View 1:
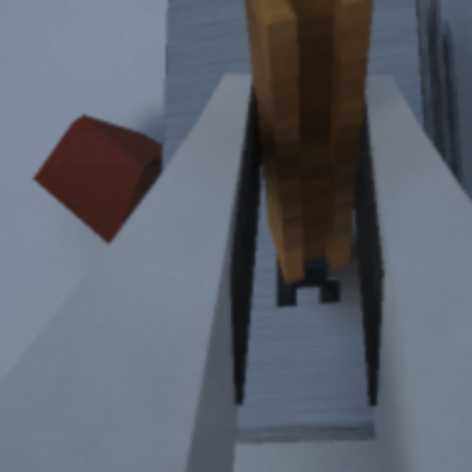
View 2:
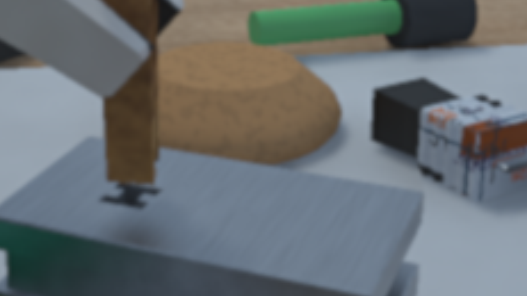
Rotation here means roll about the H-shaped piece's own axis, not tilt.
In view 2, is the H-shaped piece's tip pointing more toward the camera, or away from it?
away
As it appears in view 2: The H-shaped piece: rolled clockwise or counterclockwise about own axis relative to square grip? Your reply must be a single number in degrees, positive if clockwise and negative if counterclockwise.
-17.1
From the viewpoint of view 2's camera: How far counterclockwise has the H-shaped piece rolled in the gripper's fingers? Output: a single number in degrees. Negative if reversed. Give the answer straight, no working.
17.1
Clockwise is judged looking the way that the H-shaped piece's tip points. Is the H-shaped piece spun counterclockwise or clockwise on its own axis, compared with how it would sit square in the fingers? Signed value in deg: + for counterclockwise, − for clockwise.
17.1
